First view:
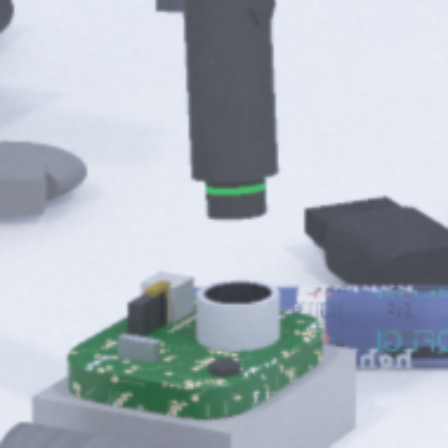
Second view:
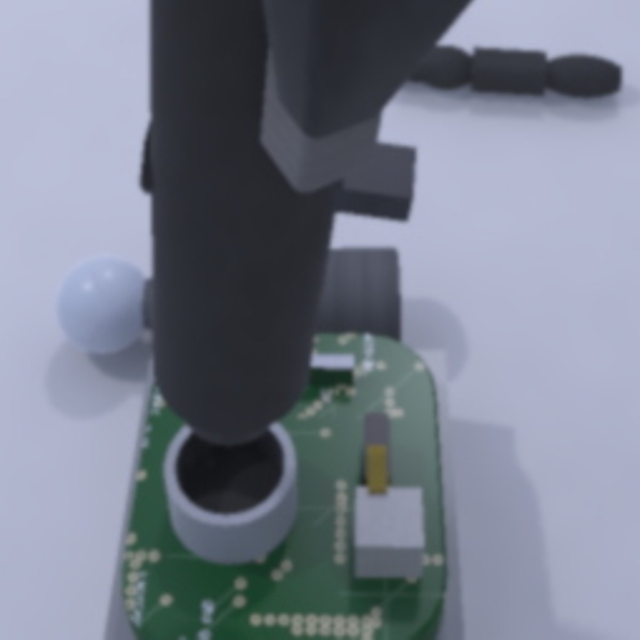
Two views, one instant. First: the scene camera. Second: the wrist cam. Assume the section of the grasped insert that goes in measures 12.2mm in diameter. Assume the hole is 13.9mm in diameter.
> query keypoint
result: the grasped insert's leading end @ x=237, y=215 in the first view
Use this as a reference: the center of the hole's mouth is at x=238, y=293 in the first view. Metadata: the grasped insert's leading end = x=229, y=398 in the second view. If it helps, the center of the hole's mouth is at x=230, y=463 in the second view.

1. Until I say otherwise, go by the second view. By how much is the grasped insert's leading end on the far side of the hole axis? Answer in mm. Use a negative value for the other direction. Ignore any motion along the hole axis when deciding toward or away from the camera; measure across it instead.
-1.5
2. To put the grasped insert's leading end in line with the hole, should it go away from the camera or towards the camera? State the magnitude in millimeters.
away, 1.5 mm
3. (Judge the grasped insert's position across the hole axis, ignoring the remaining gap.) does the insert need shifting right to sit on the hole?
no
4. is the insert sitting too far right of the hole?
yes
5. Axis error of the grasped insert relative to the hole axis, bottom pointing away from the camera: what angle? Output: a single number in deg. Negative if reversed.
7
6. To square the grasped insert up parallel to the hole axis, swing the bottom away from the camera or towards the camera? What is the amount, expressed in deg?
towards, 7 deg
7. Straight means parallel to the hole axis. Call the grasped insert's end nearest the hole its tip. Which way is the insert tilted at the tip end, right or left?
Left
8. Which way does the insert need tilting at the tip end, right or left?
Right
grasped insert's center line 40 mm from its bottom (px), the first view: x=227, y=16
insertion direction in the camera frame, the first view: [-0.01, 0.99, 0.14]
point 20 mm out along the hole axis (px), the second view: x=220, y=365
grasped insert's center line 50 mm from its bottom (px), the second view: x=251, y=107
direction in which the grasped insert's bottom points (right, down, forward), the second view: [-0.10, 0.72, 0.69]
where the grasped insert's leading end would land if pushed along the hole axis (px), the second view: x=236, y=473
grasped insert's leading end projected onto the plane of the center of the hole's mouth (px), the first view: x=237, y=290
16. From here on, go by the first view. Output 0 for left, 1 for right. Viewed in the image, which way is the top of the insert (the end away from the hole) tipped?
0
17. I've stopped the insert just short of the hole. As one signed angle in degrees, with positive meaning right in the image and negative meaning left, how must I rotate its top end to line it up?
2°
